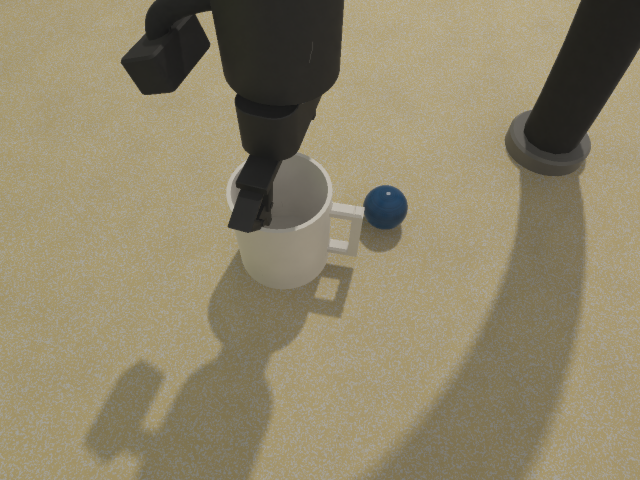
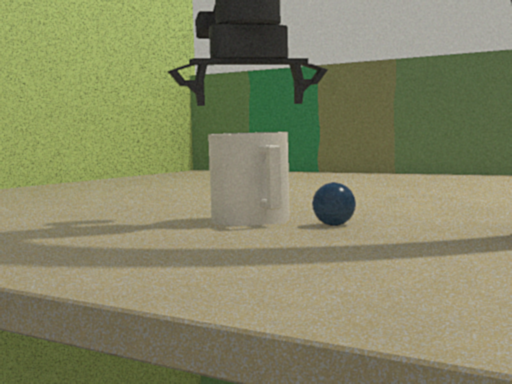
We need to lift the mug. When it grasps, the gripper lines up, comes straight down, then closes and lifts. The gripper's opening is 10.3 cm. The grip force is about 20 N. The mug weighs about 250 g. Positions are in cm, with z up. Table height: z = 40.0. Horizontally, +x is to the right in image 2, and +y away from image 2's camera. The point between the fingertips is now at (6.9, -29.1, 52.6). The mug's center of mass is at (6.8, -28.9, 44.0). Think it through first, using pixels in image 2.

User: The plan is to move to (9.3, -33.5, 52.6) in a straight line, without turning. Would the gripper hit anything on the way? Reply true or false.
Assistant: Path of the gripper's tip: (250, 104) to (273, 103)
Height above the table: 12.6 cm to 12.6 cm
Nothing is in the way.
Answer: false
